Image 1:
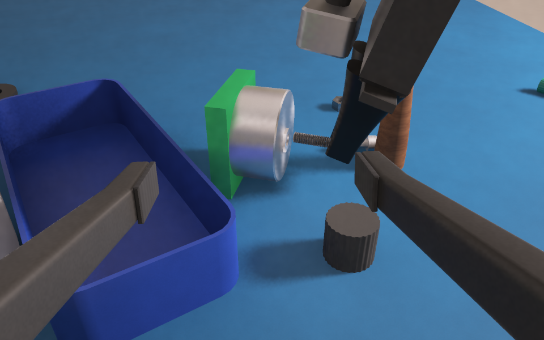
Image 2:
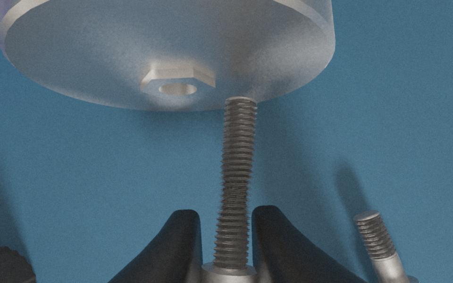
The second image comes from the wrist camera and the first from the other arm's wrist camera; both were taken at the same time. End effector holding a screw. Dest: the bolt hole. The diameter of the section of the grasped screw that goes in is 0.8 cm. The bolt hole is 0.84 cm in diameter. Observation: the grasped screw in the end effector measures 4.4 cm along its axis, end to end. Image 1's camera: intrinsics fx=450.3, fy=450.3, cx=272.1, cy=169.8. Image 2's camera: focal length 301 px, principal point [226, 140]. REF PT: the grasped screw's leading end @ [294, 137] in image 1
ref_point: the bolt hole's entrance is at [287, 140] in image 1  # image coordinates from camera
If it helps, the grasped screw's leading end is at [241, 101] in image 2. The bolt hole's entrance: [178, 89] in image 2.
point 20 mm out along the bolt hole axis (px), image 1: [316, 144]
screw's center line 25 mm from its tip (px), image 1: [328, 142]
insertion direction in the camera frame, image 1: [-0.97, -0.14, 0.20]
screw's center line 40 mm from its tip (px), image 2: [229, 279]
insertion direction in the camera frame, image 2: [-0.05, -0.99, 0.14]
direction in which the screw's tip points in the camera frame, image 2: [0.07, -0.98, 0.18]
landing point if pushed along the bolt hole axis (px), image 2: [240, 93]
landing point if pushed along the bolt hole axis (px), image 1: [291, 136]

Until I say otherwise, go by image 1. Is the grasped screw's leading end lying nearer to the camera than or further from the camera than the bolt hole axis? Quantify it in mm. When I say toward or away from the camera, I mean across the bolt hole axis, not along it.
further, 14.9 mm

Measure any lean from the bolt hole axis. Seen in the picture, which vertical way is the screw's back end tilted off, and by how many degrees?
Down, 2°

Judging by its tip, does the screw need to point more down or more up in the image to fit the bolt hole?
down

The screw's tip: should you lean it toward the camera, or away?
toward

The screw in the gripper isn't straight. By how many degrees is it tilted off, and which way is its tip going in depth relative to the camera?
7°, tip away from the camera
